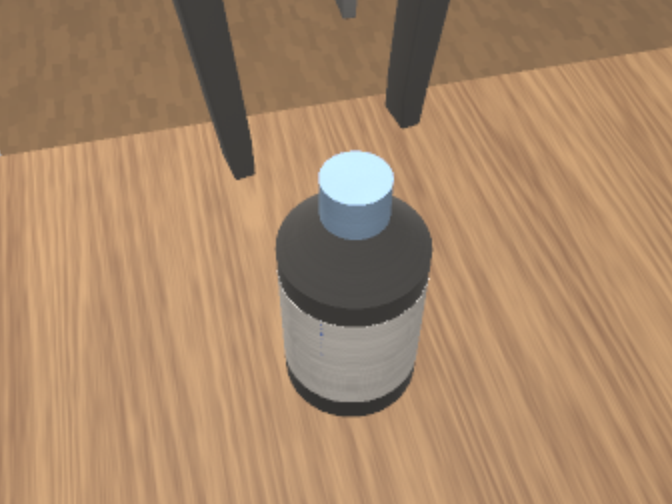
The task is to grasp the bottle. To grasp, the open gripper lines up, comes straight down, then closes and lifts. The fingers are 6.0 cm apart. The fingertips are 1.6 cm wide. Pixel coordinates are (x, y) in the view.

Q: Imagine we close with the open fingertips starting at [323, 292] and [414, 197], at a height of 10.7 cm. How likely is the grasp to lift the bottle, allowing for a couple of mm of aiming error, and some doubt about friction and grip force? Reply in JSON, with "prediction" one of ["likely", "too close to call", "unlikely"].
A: {"prediction": "too close to call"}
